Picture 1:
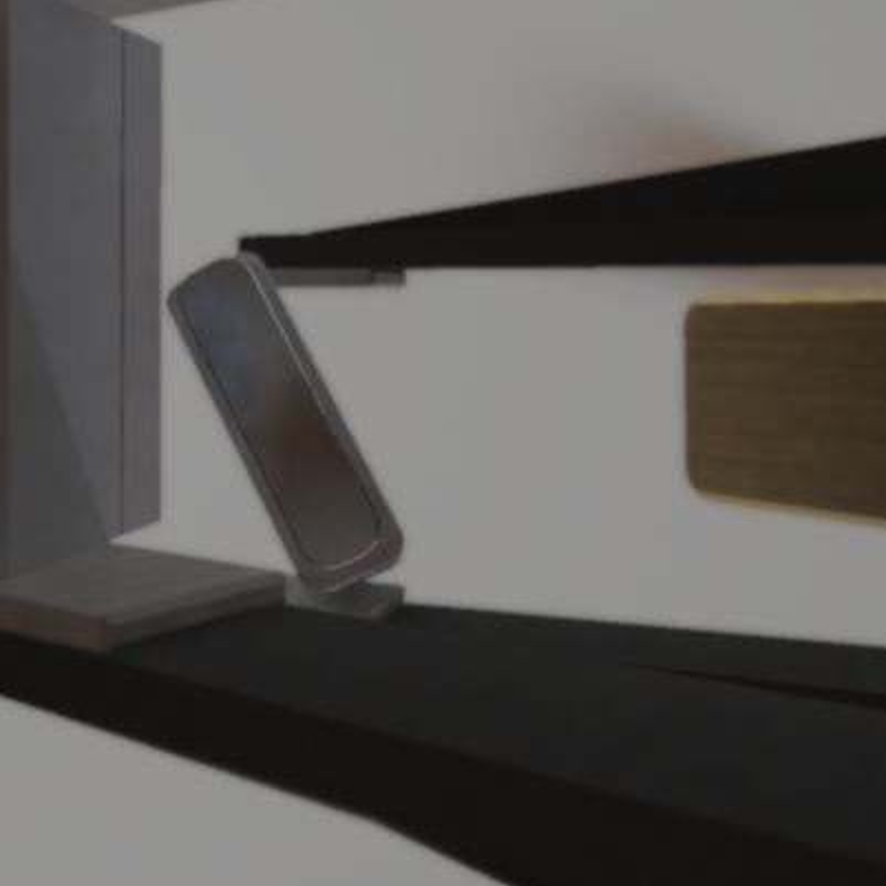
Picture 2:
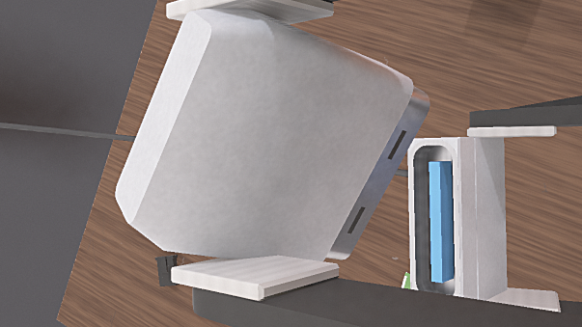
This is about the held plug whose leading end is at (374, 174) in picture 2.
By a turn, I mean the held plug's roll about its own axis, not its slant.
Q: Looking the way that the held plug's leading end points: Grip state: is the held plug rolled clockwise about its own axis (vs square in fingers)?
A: yes
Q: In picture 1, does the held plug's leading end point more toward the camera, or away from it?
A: toward
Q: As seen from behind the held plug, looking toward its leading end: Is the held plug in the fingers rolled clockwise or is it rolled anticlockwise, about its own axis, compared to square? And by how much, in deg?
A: 28° clockwise
